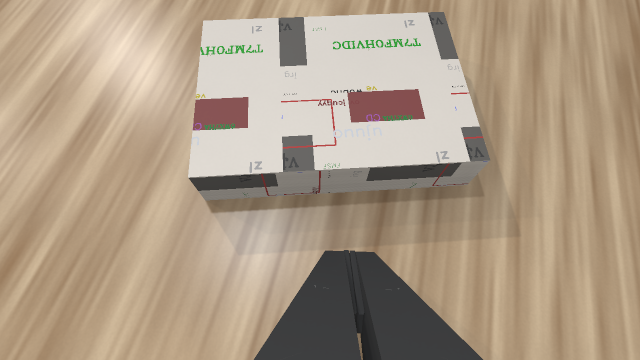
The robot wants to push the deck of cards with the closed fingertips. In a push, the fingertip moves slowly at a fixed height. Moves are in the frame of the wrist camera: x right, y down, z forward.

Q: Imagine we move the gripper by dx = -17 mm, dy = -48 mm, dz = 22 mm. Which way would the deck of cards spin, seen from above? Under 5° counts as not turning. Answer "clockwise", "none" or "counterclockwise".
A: clockwise

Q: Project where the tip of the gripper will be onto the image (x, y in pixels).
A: [298, 117]

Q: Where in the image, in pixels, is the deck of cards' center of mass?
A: [331, 100]
